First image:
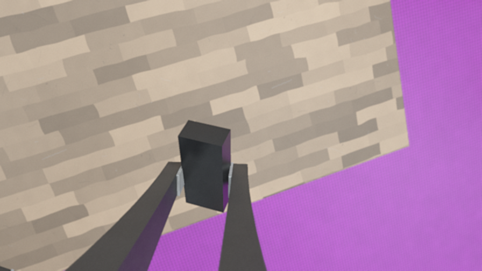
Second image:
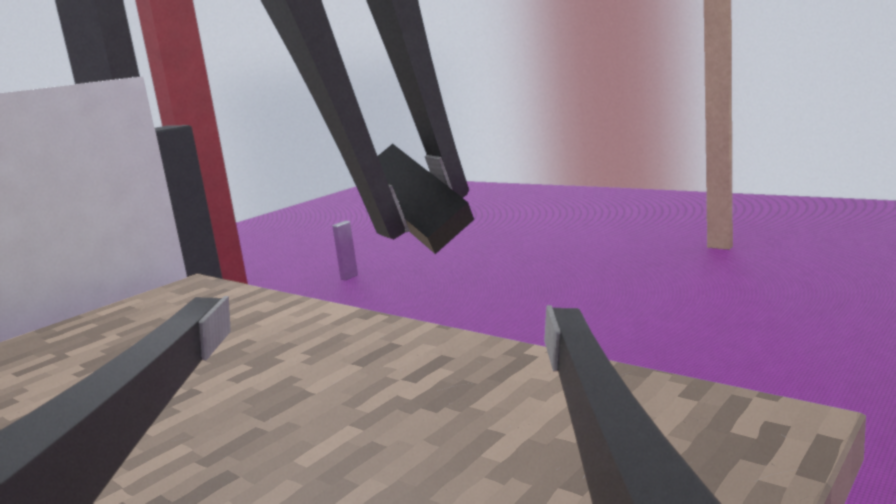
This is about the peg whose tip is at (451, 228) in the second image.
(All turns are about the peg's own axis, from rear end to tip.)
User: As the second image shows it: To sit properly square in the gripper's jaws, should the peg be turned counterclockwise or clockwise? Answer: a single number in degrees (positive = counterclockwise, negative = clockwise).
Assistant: -16
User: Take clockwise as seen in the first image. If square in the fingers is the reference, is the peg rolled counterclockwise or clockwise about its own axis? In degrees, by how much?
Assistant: Clockwise, 16 degrees
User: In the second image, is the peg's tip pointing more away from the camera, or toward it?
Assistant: Toward
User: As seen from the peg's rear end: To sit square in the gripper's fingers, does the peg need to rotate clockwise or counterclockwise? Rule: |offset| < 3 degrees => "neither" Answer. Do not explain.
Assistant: Counterclockwise
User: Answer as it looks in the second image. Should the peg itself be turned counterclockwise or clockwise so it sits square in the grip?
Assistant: Clockwise
